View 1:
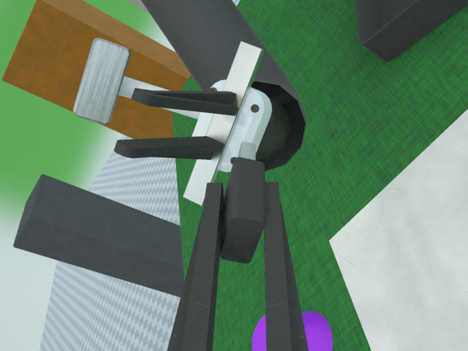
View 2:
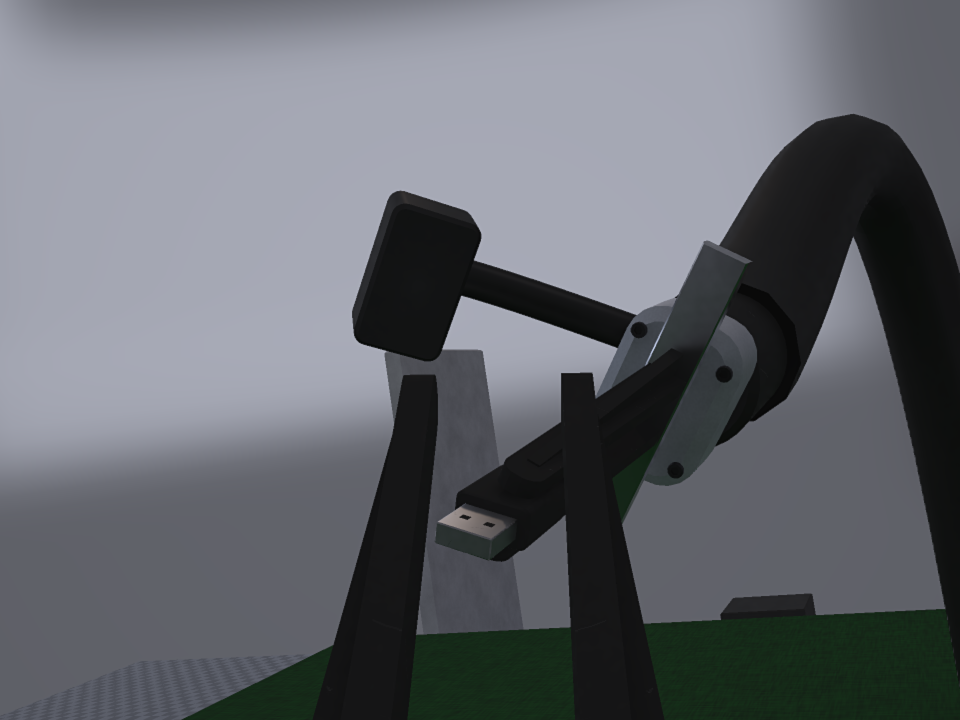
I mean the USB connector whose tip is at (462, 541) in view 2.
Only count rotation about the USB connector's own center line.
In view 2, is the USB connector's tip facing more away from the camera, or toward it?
Toward

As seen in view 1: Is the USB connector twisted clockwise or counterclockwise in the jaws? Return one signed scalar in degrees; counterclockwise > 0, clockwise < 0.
-16
